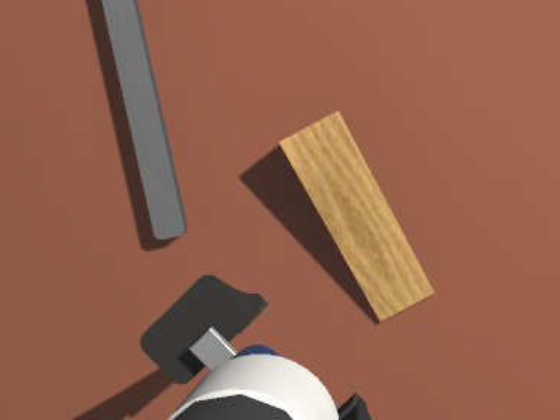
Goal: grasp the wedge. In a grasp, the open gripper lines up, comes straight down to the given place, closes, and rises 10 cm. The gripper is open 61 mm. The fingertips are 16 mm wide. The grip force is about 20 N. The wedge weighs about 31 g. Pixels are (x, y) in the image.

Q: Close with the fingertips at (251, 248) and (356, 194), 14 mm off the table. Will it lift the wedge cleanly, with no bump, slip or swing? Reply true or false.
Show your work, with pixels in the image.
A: Way in: a finger hits the wedge at (349, 181).
Answer: false
